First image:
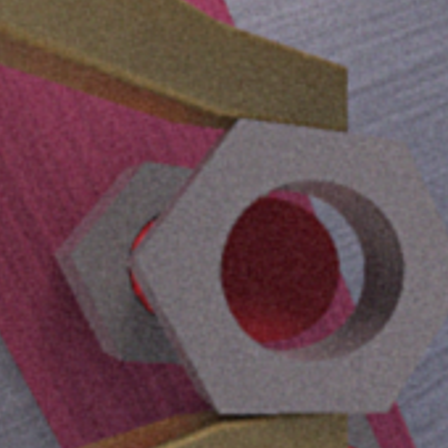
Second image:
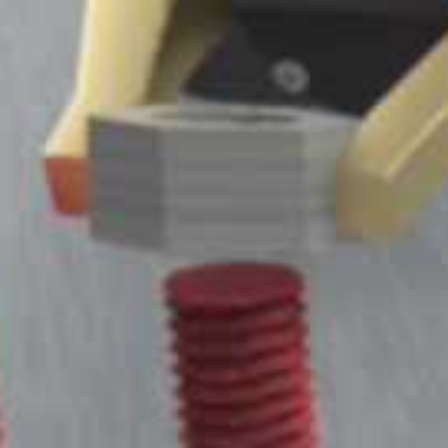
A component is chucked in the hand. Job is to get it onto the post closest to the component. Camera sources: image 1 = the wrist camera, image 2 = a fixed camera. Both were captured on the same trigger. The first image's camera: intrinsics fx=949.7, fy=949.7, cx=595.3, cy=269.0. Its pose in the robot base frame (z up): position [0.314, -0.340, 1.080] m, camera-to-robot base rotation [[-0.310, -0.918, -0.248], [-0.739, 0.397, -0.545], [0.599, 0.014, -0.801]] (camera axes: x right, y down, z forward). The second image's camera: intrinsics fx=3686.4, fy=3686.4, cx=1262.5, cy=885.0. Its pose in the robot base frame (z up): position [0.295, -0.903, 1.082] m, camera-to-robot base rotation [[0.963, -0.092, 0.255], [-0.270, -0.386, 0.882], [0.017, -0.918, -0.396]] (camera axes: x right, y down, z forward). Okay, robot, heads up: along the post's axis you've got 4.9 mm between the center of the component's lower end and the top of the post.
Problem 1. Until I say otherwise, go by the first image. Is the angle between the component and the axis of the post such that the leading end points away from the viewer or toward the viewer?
away

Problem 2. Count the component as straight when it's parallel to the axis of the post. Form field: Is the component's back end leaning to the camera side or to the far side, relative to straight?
The back end leans 7.3° to the camera side.

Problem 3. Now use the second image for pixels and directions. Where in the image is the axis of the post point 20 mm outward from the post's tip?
(219, 133)

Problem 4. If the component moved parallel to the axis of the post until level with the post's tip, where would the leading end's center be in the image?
(232, 276)

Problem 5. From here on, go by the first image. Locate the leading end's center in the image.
(285, 270)

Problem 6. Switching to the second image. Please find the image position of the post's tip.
(232, 276)

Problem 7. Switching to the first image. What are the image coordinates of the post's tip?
(272, 270)

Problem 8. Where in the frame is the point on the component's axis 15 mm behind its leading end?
(312, 270)

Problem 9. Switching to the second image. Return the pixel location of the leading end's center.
(229, 241)

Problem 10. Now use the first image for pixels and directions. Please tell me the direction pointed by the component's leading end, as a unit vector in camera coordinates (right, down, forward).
[-0.49, 0.00, 0.87]

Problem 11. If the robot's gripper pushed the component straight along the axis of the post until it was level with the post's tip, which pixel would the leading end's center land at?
(272, 270)

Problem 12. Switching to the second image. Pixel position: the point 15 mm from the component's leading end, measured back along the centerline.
(225, 132)

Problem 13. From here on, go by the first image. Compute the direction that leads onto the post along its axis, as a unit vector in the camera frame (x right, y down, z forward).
[-0.60, -0.01, 0.80]

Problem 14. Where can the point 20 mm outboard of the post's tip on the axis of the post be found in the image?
(328, 272)

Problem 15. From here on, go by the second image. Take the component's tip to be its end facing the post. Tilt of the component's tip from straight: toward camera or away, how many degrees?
Toward, 6.4°
